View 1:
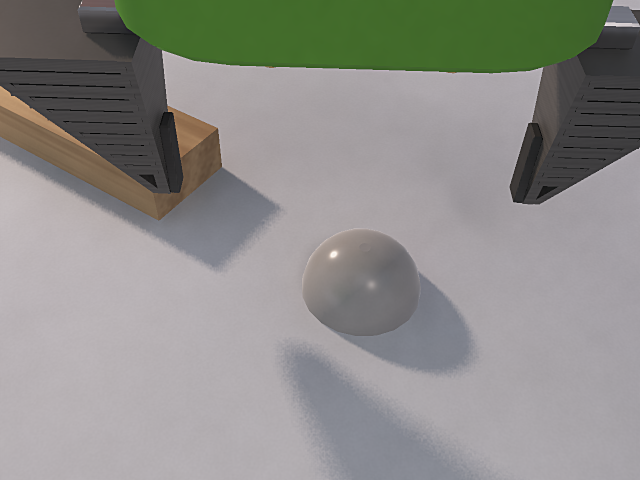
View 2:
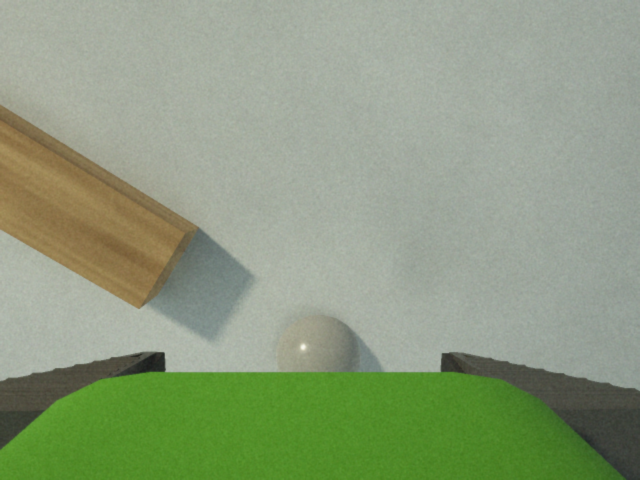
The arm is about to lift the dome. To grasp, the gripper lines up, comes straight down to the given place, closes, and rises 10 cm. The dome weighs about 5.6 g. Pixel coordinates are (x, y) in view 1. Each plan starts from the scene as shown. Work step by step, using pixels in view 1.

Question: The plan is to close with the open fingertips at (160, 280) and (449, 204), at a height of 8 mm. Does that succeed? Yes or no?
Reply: Way in: clear.
The fingers overlap it by 4 mm from their tips.
They only catch its edge, so the first finger pushes it aside.
Answer: No

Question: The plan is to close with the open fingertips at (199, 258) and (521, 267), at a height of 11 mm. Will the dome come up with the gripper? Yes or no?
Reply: Way in: clear.
The fingers overlap it by 6 mm from their tips.
They meet a corner or a slope.
That's too steep for friction to hold.
Answer: No
